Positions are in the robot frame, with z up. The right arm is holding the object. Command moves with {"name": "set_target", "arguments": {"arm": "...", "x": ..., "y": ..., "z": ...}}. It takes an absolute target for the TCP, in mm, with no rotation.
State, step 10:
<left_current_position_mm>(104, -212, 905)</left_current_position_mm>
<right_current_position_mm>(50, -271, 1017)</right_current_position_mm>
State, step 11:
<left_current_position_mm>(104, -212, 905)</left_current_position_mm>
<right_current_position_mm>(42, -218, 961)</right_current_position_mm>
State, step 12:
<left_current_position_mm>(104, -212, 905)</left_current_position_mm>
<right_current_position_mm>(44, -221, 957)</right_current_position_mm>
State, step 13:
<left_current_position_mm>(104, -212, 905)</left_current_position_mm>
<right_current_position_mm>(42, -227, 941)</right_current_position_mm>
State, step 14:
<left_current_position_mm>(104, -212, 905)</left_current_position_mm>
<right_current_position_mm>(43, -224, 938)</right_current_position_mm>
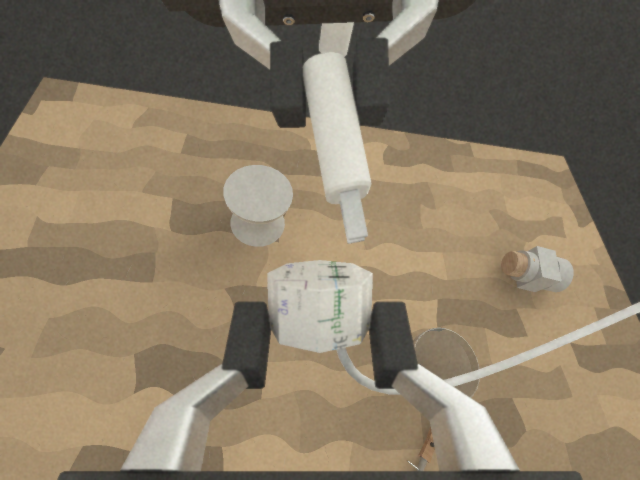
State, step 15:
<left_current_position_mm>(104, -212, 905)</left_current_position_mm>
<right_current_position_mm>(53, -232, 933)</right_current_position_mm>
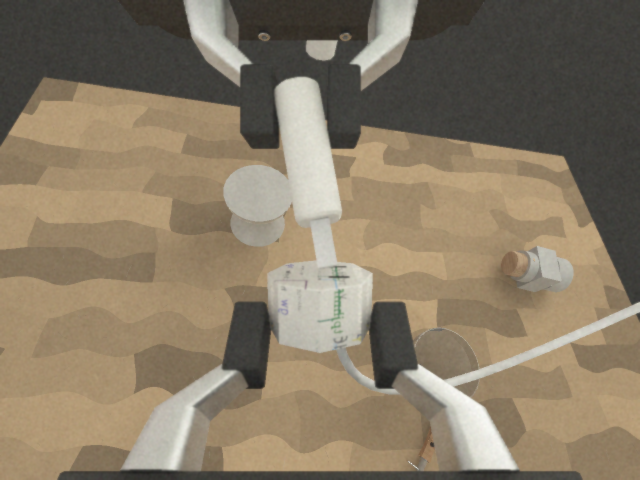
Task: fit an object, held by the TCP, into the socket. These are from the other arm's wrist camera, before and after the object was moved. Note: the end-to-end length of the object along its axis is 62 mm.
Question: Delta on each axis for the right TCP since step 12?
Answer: (9, -11, -24)
